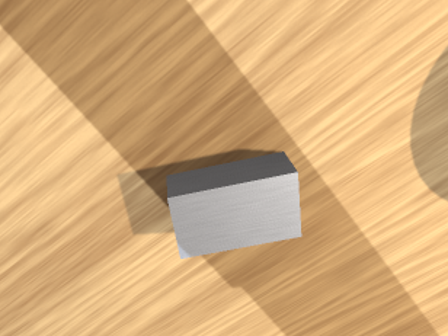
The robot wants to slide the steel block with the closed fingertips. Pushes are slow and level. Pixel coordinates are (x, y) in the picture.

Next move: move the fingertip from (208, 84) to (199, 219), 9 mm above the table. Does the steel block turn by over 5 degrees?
Yes
